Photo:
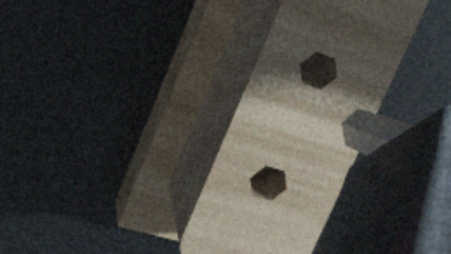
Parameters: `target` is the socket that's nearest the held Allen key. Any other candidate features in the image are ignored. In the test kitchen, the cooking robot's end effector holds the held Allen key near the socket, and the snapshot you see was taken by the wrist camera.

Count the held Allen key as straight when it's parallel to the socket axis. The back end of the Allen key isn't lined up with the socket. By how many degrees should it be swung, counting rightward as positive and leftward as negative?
-2°
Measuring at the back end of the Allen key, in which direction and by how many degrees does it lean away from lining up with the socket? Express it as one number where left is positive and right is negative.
-2°
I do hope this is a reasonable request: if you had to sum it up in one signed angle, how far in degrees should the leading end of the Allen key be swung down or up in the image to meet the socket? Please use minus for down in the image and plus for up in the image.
+17°
